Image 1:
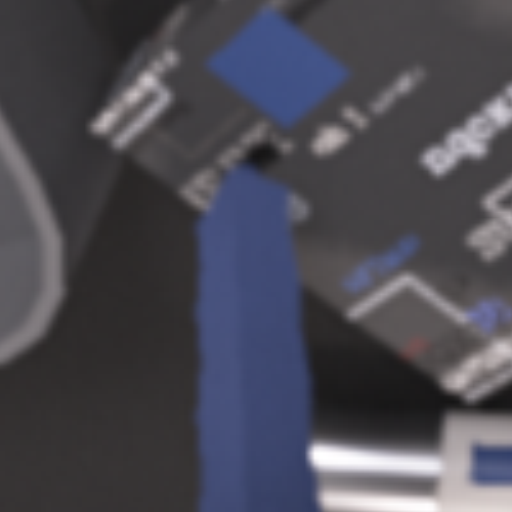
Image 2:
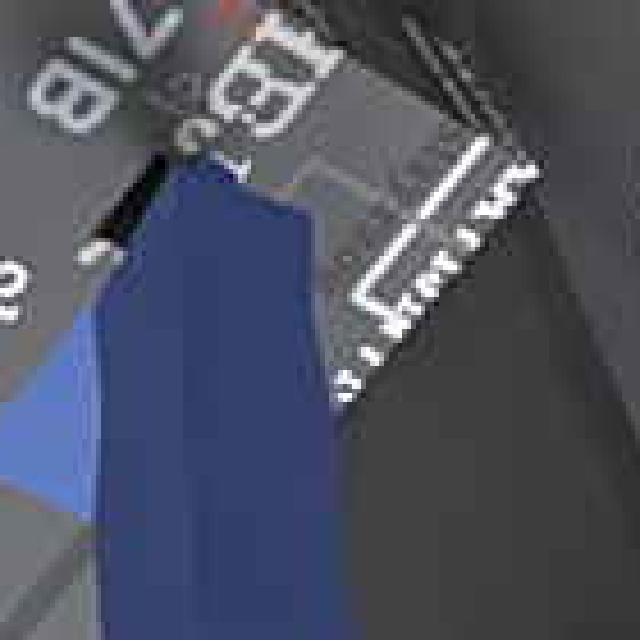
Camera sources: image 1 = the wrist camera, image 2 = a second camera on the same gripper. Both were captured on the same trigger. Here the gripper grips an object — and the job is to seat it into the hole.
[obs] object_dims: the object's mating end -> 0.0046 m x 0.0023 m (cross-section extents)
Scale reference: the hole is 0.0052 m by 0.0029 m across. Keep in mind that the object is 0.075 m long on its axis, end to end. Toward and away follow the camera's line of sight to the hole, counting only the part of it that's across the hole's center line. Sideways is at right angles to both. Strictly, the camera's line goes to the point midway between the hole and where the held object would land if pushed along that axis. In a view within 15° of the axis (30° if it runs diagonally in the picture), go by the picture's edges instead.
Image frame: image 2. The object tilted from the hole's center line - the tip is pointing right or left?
right

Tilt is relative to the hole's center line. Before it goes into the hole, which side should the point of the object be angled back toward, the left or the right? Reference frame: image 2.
It should be angled back toward the left.

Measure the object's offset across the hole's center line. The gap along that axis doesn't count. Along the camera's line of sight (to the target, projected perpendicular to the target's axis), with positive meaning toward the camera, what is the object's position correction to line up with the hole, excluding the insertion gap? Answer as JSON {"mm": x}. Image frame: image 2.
{"mm": -1}

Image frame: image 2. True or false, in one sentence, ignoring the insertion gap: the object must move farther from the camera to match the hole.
True, it must move farther from the camera.

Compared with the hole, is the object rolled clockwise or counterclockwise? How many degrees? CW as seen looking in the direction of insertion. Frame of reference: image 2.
14° counterclockwise

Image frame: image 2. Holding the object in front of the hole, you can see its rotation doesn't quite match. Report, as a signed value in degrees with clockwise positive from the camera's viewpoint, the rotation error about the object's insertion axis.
-14 degrees
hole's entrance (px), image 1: (261, 158)
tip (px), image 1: (240, 170)
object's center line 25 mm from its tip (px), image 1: (248, 310)
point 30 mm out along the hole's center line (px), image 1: (204, 339)
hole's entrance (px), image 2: (148, 207)
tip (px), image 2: (196, 170)
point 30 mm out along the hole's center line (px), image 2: (329, 606)
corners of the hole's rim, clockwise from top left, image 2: (157, 156), (201, 181), (140, 256), (96, 233)
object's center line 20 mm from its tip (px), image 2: (211, 444)
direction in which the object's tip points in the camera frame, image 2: [-0.01, -0.43, 0.90]
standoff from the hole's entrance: 0 mm
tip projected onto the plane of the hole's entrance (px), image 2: (194, 166)
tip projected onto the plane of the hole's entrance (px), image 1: (241, 168)

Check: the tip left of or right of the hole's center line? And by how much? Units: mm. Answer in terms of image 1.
2 mm left

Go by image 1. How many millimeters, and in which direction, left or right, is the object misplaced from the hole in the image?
2 mm, left

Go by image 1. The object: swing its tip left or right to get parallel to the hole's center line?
right

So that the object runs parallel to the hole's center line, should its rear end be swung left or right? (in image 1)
left
